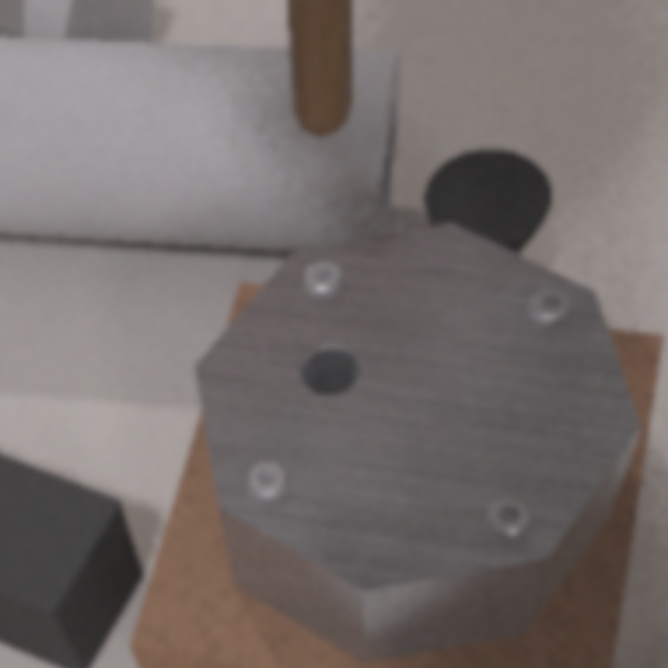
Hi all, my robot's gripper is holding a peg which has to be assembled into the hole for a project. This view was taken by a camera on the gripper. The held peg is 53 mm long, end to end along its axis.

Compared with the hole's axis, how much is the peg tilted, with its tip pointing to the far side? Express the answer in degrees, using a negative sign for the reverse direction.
0
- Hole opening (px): (330, 370)
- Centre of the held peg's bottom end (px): (323, 128)
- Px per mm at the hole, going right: 6.7
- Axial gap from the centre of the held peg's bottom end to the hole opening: 41.1 mm
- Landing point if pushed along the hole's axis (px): (330, 370)
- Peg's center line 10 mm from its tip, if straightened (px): (320, 47)
